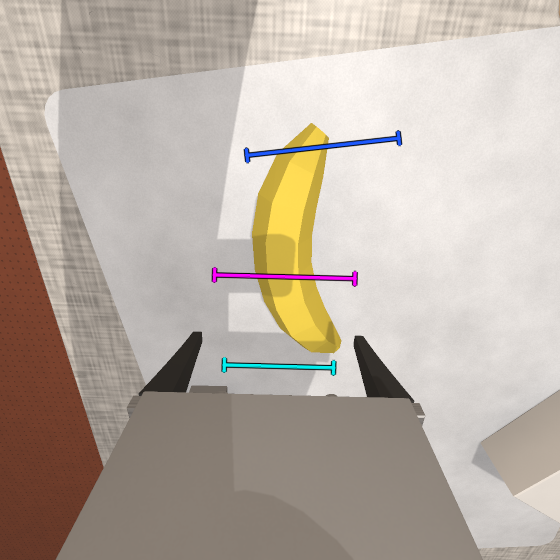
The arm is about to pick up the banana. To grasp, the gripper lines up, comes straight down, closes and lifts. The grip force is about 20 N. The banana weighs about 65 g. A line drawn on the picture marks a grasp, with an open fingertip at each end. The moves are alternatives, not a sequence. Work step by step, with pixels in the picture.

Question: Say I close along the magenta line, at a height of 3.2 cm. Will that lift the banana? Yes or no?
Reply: Open fingertips: [214, 274] and [354, 278]
Way in: clear.
Between the pads: nothing. They close 0.4 cm short of it.
Answer: No

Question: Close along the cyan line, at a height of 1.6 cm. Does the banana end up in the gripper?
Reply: Open fingertips: [224, 364] and [333, 367]
Way in: clear.
Between the pads: nothing. They close 0.9 cm to the side of it.
Answer: No
